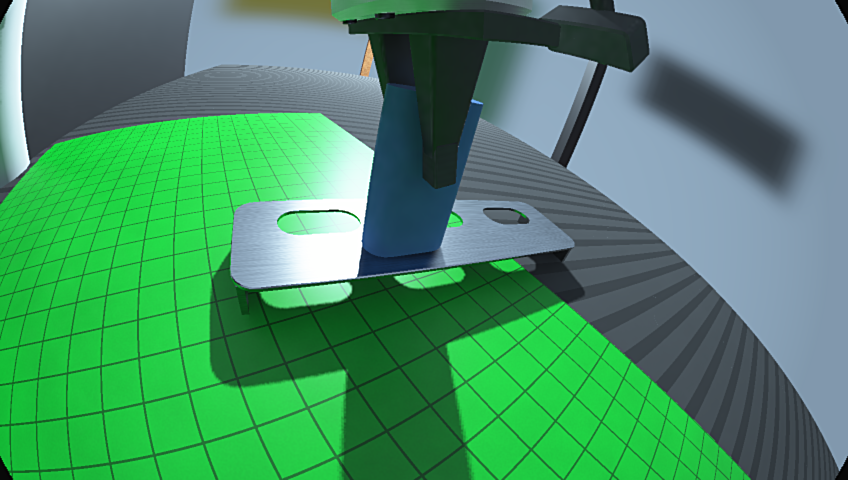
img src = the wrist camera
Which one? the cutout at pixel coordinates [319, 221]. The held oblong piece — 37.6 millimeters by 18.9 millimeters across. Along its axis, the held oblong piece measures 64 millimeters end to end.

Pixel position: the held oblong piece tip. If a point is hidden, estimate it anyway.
[402, 241]
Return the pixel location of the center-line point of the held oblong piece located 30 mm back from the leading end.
[417, 178]
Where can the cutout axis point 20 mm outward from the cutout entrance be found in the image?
[323, 180]
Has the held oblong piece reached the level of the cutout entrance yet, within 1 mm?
Yes
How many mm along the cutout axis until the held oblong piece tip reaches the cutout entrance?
0.9 mm
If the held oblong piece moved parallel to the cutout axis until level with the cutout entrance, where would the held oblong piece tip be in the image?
[402, 242]
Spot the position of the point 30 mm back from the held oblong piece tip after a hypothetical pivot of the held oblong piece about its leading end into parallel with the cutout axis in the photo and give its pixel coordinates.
[420, 179]
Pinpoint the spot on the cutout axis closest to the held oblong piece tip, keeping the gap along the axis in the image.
[319, 219]
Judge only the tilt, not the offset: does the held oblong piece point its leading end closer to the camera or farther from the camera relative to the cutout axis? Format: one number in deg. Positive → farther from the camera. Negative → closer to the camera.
0
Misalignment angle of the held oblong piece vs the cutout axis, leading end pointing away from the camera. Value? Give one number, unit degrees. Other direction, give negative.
0
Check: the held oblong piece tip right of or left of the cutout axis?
Right
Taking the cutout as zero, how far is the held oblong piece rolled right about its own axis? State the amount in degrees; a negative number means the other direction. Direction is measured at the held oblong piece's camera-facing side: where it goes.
1
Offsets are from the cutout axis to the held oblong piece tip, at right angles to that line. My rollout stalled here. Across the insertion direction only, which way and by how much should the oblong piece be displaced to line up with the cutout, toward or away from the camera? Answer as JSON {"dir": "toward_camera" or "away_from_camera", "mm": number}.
{"dir": "away_from_camera", "mm": 5.5}
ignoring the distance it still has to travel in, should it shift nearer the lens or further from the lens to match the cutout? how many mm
further from the lens, 5.5 mm
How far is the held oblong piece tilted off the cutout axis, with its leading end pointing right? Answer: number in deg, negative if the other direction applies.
3
